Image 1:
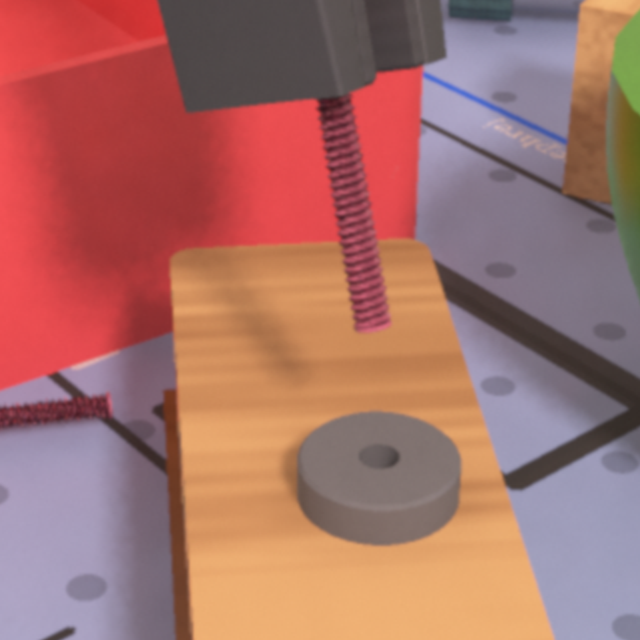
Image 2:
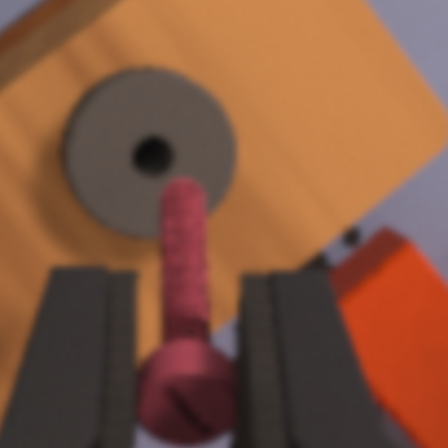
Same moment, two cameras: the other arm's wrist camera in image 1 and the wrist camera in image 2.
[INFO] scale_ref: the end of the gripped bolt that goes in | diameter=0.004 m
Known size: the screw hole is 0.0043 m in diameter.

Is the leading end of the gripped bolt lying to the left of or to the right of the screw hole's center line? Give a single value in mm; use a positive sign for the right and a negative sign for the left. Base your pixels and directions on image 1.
-1.0
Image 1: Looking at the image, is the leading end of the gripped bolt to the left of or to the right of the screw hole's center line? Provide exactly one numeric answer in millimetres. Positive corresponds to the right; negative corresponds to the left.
-1.0
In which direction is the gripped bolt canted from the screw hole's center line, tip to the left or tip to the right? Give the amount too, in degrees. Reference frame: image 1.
right, 11°
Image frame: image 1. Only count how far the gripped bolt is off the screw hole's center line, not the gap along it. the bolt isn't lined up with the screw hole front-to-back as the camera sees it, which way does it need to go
forward, toward the camera
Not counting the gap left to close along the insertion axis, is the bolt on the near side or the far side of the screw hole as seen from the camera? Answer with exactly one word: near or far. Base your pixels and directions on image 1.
far
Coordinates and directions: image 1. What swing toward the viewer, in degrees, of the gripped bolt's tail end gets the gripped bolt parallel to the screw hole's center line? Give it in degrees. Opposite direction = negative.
+18
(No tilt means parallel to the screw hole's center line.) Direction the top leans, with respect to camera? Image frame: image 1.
Away from the camera.
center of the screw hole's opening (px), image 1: [379, 456]
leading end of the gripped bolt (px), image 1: [373, 327]
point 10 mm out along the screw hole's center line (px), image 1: [382, 376]
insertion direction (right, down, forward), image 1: [0.00, 0.83, 0.56]
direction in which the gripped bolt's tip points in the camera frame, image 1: [0.18, 0.95, 0.27]
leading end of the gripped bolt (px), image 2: [182, 196]
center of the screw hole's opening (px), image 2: [153, 156]
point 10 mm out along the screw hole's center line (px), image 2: [172, 173]
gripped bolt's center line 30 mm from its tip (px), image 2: [187, 393]
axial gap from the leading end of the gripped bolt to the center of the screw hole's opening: 15.4 mm
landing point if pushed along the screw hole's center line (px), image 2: [152, 168]
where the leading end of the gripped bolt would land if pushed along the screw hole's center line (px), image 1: [369, 452]
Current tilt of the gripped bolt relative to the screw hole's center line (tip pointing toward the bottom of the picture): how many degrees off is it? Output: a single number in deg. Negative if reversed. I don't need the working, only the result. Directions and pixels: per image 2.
-18
